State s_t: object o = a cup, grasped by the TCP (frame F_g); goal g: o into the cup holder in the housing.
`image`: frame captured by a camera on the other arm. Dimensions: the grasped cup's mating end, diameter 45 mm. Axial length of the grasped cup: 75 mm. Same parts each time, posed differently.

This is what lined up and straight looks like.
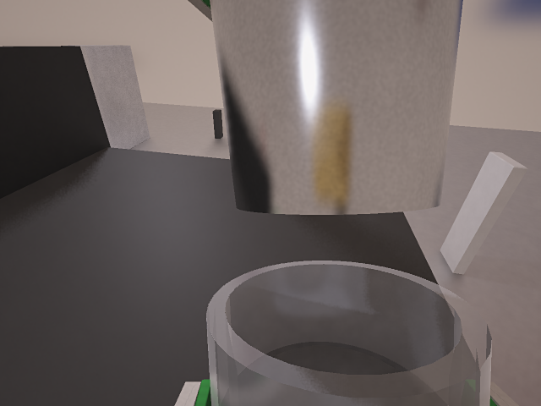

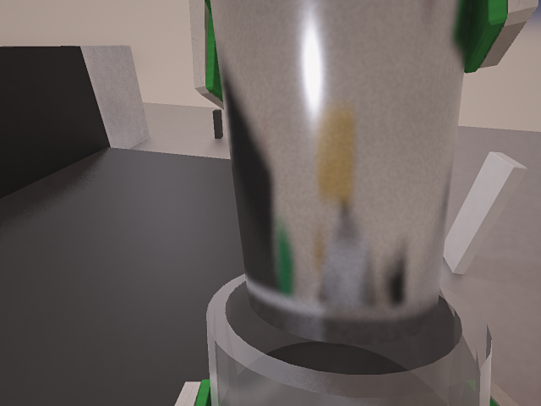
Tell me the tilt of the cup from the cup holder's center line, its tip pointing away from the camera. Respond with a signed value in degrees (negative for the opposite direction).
0.0

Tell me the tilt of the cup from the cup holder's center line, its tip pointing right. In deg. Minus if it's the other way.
0.0

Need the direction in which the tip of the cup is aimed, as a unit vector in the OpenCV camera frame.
[0.04, 1.00, 0.08]

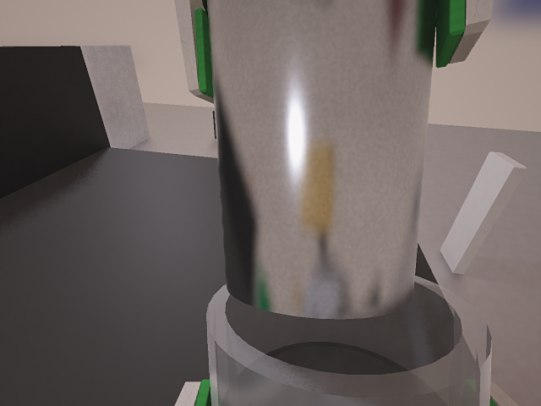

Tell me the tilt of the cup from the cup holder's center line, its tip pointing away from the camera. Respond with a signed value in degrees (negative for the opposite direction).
-6.4

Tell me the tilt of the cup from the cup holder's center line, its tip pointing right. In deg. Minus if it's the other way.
-1.4

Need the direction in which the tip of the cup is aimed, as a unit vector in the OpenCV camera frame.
[-0.01, 1.00, -0.03]

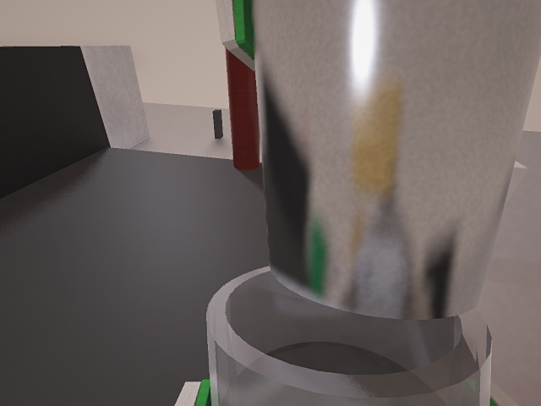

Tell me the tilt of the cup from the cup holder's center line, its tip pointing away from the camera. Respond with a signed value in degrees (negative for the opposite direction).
2.3

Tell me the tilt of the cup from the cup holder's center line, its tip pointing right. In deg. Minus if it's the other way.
-3.5

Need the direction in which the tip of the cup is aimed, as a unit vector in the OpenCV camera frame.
[-0.01, 0.99, 0.13]
